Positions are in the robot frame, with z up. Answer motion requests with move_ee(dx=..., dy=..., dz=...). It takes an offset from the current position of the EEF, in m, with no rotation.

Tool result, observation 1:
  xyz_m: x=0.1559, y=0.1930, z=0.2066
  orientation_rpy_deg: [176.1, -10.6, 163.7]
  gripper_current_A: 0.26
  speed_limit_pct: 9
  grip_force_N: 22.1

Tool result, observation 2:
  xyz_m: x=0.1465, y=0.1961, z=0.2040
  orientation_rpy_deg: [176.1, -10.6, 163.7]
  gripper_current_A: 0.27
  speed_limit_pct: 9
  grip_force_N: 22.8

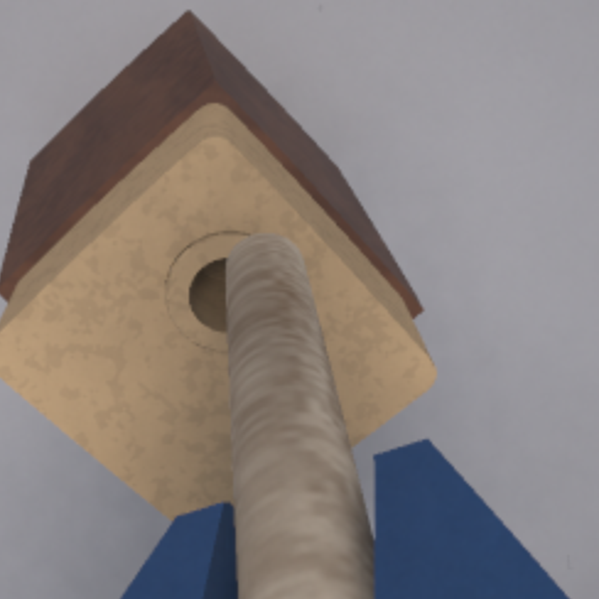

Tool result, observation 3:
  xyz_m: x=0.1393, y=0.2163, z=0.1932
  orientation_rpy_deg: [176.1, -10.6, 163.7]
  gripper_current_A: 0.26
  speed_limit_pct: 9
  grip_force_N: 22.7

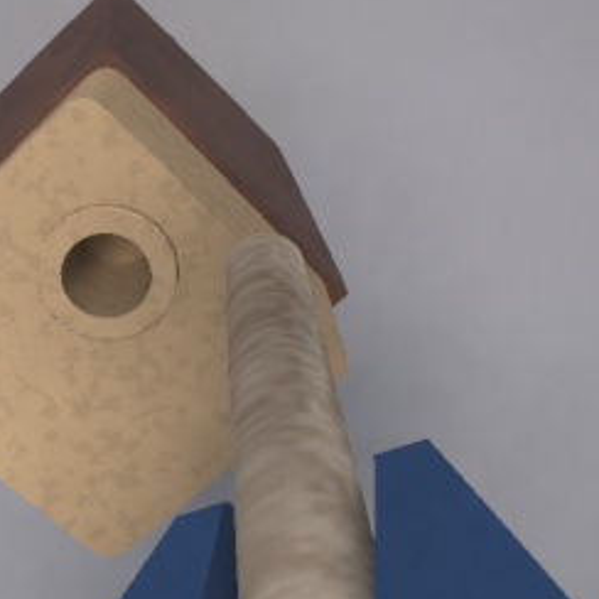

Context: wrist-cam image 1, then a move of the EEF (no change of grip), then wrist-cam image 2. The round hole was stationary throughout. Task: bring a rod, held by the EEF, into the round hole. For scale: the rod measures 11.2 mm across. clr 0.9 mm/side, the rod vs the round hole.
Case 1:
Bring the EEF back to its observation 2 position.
move_ee(dx=0.0072, dy=-0.0202, dz=0.0108)
